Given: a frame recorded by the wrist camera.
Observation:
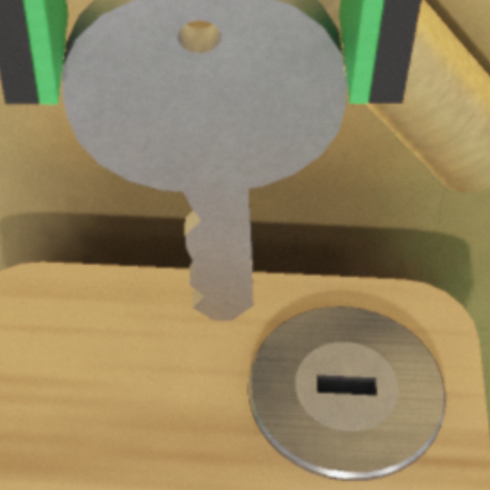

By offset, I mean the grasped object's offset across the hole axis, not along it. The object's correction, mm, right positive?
16.5 mm
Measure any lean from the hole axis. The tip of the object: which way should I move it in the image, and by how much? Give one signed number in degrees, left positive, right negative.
3°
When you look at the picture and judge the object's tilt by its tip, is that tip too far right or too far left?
The tip is too far right.
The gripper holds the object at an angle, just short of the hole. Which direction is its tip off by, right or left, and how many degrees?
Right, 3 degrees
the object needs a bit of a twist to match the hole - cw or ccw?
cw
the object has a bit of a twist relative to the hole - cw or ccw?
ccw
